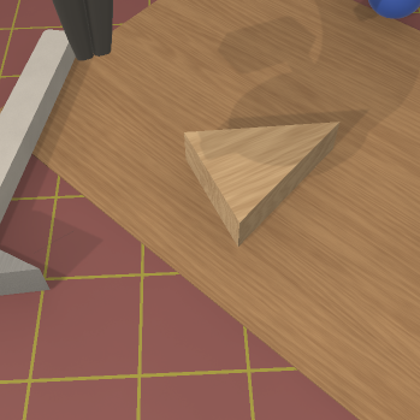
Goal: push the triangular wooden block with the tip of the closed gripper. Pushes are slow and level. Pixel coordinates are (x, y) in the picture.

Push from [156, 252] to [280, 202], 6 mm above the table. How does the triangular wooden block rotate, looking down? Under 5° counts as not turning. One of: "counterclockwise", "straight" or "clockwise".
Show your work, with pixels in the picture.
In the picture, it goes mostly right.
The center of mass is at [254, 169]. Projected to the push's height, it's at [253, 177].
The push's line passes below the center of mass.
Pushing right, below the center of mass, turns it counterclockwise.
Answer: counterclockwise
